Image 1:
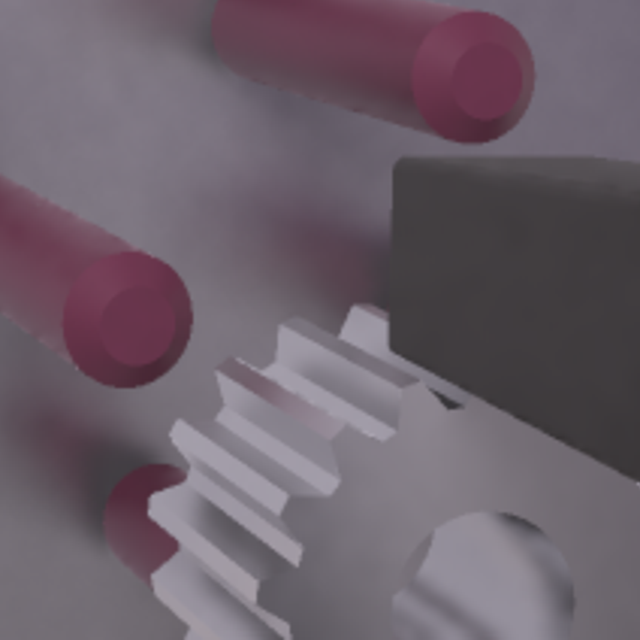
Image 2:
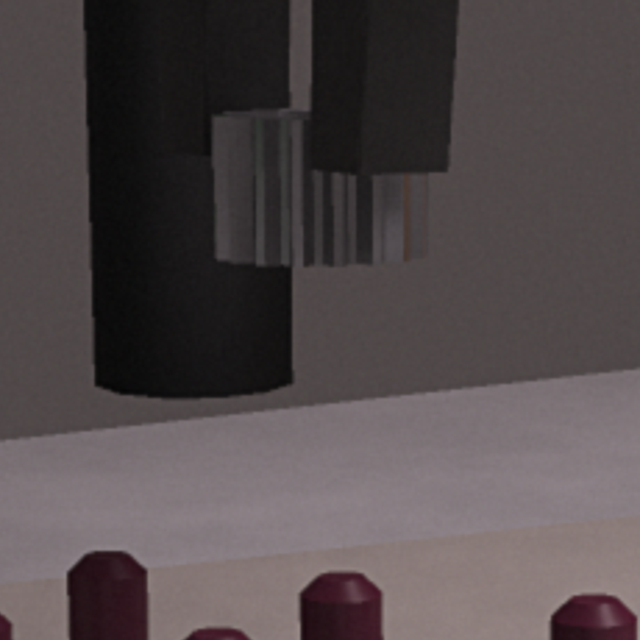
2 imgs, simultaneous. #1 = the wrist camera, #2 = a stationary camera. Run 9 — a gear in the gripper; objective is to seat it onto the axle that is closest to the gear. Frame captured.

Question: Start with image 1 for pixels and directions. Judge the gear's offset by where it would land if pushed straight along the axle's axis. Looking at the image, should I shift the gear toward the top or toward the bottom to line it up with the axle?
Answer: Shift it toward the top of the image.
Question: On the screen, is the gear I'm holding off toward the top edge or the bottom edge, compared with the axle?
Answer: bottom
